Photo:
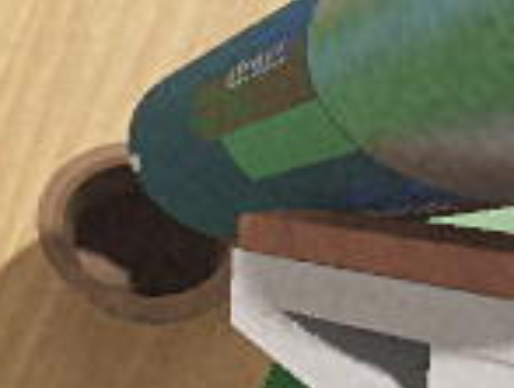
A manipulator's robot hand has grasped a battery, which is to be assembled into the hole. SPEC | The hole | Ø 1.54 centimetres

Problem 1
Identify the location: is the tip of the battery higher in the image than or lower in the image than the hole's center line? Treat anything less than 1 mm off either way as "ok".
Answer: higher
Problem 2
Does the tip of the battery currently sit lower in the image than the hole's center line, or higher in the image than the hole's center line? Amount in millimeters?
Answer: higher, 1.7 mm
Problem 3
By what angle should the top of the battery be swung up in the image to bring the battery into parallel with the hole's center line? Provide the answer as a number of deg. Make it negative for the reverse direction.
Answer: 1
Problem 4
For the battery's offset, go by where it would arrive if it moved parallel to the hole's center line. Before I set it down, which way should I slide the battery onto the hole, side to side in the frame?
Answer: Left
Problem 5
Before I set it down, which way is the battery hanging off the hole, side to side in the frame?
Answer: Right
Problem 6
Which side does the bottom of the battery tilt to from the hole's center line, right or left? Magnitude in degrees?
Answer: left, 16 degrees
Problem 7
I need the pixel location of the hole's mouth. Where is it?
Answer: [142, 228]
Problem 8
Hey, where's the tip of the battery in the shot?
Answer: [236, 150]
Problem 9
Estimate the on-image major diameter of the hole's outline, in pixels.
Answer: 170 px
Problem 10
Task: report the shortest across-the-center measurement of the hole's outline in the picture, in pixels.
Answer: 132 px
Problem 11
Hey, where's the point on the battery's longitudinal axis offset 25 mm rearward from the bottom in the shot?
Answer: [440, 78]
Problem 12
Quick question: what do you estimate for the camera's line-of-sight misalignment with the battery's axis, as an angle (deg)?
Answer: 22 degrees
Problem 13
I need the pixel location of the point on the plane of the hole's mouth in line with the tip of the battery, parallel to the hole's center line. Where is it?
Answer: [208, 208]
